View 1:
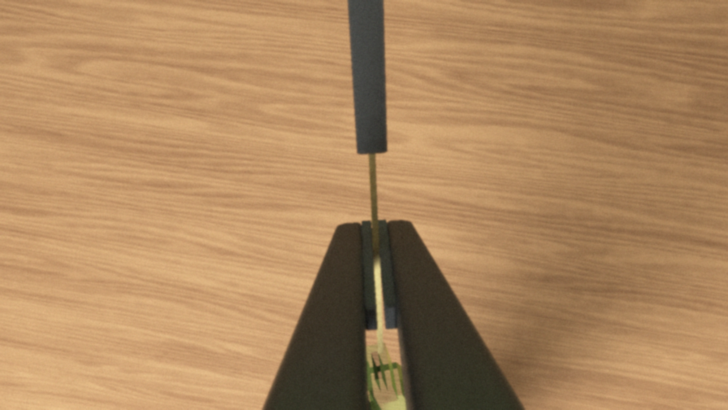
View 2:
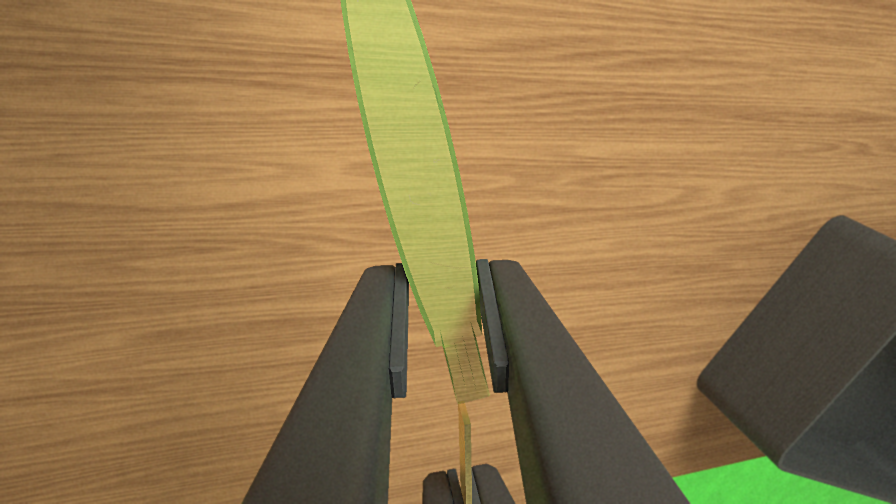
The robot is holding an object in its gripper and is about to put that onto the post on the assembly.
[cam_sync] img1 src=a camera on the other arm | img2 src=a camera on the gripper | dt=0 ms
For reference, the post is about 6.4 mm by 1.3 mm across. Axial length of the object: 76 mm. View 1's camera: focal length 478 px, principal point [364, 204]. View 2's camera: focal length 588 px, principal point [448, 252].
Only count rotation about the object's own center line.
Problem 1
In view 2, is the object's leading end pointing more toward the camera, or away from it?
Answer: away
